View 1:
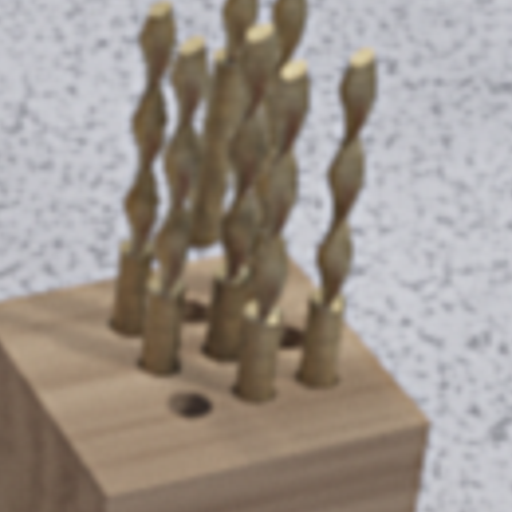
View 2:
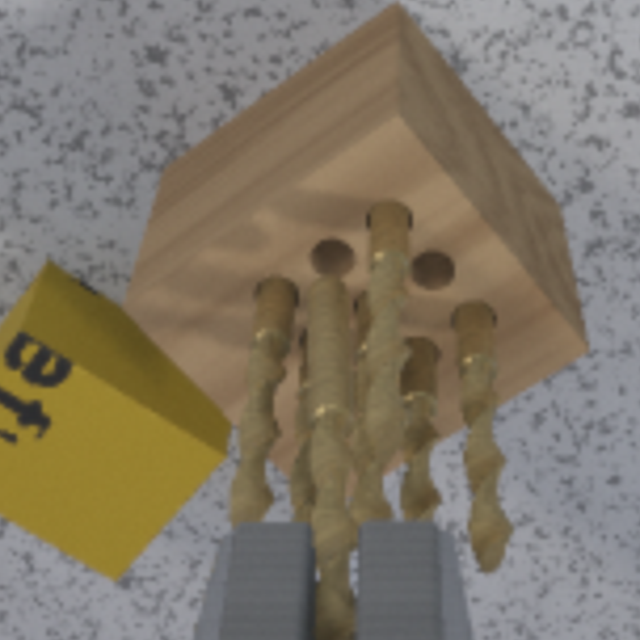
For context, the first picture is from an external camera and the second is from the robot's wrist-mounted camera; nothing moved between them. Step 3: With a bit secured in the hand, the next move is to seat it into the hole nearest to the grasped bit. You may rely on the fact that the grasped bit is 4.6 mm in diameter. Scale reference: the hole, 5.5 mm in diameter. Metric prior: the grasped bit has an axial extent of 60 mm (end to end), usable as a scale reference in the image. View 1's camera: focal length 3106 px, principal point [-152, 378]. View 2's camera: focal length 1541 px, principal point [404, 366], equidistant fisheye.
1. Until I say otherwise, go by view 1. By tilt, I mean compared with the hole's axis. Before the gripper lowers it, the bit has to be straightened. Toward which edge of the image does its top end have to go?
Left

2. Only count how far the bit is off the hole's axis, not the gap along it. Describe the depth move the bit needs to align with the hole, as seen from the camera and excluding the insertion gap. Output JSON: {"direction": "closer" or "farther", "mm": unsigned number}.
{"direction": "closer", "mm": 1.2}

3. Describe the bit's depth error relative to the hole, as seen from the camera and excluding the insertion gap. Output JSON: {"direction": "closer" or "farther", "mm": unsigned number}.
{"direction": "farther", "mm": 1.2}
